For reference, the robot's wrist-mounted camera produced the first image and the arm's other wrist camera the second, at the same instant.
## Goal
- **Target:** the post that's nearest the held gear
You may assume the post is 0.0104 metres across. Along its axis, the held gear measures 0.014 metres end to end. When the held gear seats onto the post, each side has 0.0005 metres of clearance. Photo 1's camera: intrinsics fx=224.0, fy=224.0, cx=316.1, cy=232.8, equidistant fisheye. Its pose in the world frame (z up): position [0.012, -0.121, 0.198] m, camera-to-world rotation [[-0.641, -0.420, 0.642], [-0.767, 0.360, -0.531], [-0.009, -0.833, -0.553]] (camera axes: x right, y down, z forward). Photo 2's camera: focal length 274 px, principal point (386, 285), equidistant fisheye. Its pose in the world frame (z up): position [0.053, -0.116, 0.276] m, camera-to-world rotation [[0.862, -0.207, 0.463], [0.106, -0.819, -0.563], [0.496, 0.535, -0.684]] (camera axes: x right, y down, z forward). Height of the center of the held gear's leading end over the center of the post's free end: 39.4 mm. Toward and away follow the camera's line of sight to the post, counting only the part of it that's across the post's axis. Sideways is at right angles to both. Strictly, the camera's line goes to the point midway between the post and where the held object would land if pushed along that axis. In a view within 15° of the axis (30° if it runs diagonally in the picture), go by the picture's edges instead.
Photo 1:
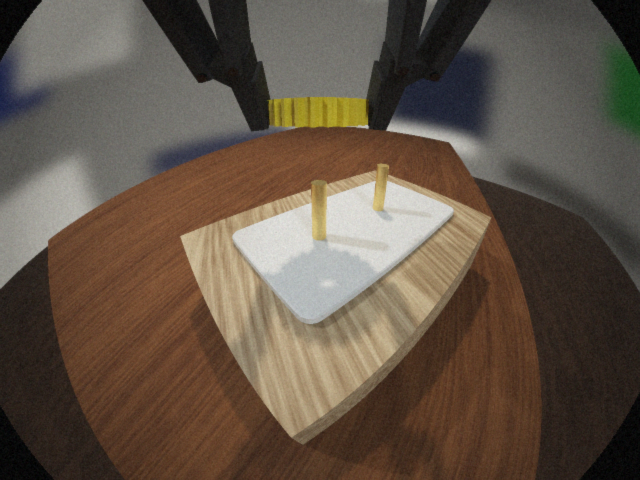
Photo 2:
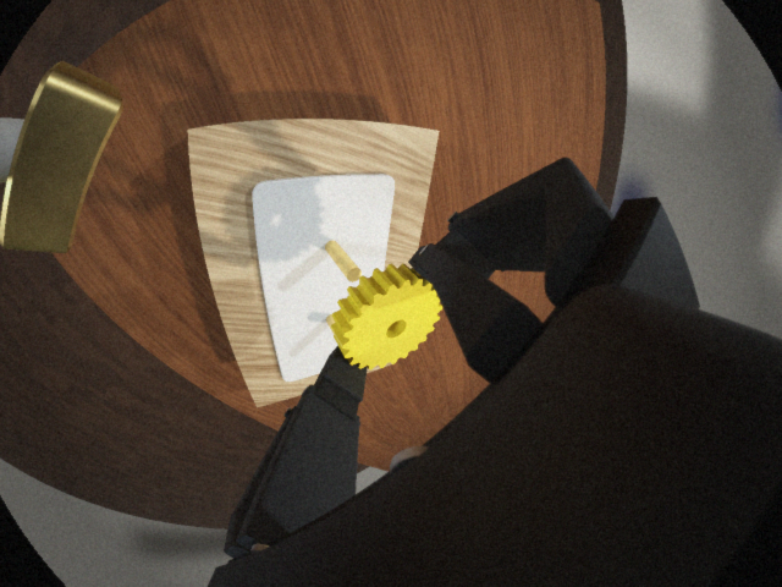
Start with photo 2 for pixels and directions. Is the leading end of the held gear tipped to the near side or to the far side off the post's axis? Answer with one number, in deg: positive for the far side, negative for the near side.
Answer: 0
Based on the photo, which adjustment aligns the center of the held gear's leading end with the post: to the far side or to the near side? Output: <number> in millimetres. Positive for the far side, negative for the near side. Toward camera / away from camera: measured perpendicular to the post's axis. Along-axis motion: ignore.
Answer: 3
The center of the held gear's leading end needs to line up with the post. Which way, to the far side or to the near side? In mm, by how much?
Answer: far side, 3 mm
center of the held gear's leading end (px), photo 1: (318, 121)
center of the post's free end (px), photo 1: (319, 182)
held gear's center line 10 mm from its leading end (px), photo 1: (318, 105)
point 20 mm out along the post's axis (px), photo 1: (318, 152)
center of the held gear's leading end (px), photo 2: (382, 311)
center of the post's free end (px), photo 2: (354, 275)
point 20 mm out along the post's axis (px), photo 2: (368, 292)
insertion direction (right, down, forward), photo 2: [-0.50, -0.53, 0.68]
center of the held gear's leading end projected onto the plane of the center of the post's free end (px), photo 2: (351, 272)
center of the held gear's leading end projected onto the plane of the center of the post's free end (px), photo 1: (318, 184)
